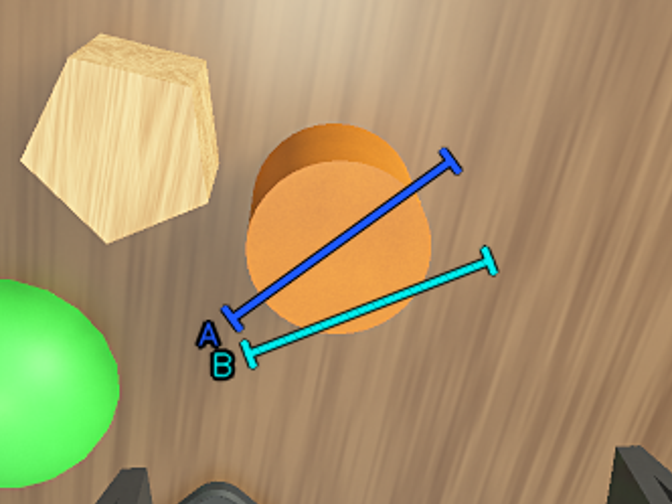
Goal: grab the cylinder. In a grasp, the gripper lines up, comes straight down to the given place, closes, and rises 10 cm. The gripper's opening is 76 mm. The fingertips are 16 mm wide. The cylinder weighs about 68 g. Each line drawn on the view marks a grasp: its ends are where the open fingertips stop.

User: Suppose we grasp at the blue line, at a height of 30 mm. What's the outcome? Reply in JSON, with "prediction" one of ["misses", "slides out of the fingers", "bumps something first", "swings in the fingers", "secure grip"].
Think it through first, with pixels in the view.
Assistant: Open fingertips: (232, 318) and (450, 161)
Way in: clear.
The fingers overlap it by 9 mm from their tips.
Width at the pads: 49 mm
Once gripped, the pads press on it head-on.
Weight: about 68 g
Center of mass: (335, 226), 1 mm horizontally from the middle of where it's gripped
The pads can hold that.
Answer: {"prediction": "secure grip"}
